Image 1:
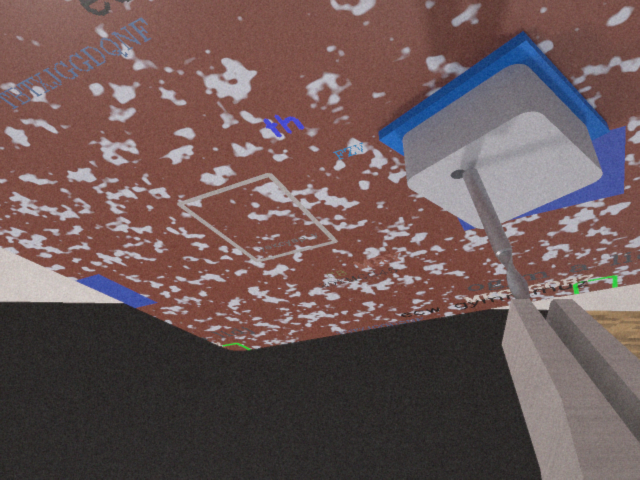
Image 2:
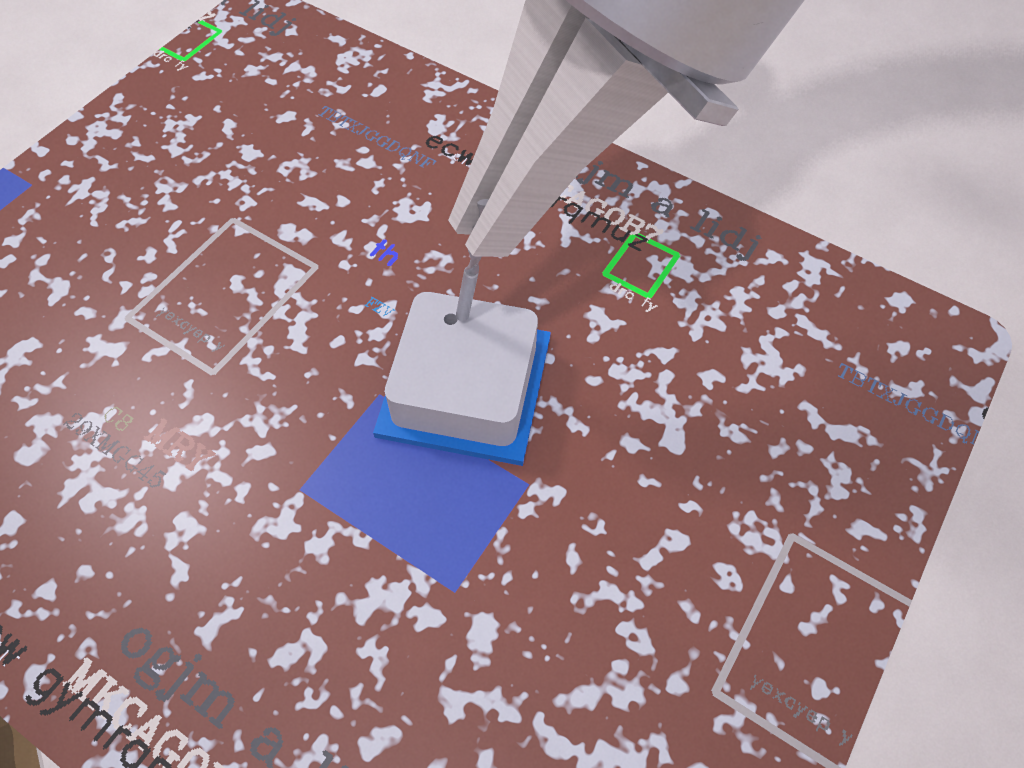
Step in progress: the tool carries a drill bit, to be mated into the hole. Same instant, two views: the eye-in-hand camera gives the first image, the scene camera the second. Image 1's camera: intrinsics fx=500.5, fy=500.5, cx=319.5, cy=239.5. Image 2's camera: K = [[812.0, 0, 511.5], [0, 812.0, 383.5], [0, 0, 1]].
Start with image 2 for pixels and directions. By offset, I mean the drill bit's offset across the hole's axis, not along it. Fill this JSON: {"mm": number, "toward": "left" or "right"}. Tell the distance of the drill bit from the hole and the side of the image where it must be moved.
{"mm": 5, "toward": "left"}
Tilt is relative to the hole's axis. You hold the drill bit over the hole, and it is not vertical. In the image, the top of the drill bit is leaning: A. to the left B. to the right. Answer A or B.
B
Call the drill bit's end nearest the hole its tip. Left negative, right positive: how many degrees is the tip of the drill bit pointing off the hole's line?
-7.4°
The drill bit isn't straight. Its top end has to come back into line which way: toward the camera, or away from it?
away
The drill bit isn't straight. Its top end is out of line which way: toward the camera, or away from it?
toward
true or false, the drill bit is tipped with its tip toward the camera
false
